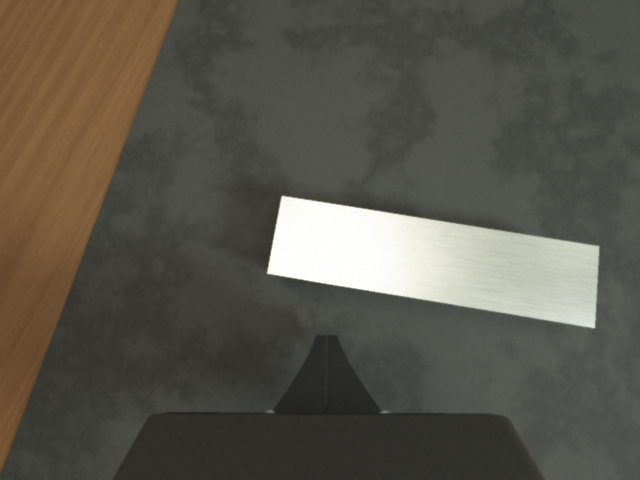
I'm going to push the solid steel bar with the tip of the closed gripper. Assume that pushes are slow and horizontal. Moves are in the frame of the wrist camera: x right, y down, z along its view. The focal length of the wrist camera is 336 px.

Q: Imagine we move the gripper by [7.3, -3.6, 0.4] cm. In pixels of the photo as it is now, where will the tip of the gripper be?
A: [474, 267]

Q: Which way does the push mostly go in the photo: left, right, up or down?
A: right

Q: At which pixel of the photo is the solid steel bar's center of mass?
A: [423, 262]

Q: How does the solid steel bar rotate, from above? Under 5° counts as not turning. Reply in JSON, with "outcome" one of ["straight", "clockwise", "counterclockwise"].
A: {"outcome": "counterclockwise"}

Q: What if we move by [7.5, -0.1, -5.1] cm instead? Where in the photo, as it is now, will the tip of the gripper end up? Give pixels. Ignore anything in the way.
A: [555, 387]

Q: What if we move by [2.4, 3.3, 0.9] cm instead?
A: [372, 402]
